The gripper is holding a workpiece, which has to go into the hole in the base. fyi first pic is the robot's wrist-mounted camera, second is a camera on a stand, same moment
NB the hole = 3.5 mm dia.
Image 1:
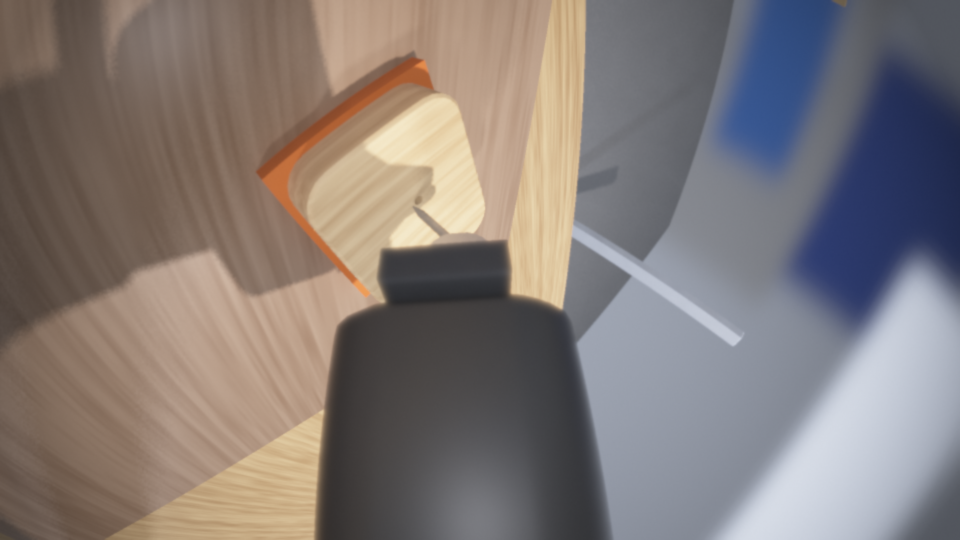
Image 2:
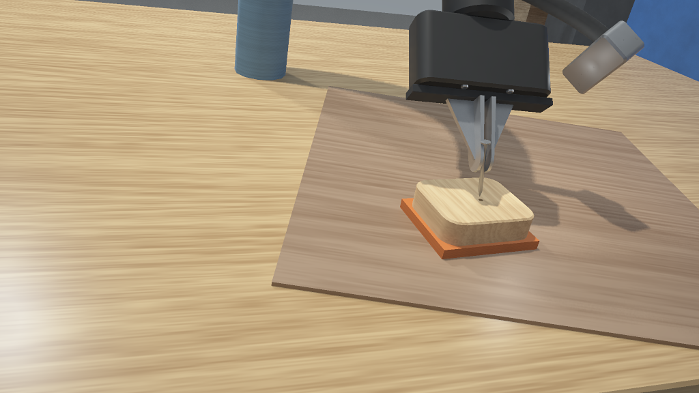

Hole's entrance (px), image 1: (418, 200)
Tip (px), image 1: (412, 206)
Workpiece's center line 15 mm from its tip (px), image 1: (441, 231)
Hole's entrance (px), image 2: (480, 200)
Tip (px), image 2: (479, 196)
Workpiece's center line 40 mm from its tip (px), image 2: (485, 146)
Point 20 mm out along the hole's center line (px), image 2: (488, 175)
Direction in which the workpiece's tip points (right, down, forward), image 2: [0.02, 0.86, 0.51]
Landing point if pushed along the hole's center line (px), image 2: (479, 197)
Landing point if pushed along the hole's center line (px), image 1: (411, 205)
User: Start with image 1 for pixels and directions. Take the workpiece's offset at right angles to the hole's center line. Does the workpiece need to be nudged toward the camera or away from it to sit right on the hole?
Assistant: Away from it
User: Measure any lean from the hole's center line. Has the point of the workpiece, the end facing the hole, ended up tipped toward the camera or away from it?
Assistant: Toward the camera
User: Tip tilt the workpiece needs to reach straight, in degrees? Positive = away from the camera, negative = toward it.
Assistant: +8°
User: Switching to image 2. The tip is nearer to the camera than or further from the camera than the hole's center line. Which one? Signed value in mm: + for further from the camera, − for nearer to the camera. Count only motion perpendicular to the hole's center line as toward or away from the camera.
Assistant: 3
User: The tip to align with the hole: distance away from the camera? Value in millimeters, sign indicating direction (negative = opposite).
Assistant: -3
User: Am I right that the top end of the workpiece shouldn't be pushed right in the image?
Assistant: No
